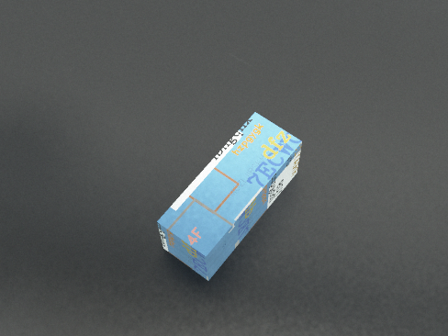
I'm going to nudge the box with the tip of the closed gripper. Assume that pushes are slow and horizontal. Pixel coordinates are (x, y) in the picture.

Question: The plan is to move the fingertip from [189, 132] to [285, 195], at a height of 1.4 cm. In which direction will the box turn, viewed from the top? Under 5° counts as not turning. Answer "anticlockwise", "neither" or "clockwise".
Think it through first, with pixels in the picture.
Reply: In the picture, it goes mostly right.
The center of mass is at [232, 195].
The push's line passes above the center of mass.
Pushing right, above the center of mass, turns it clockwise.
Answer: clockwise
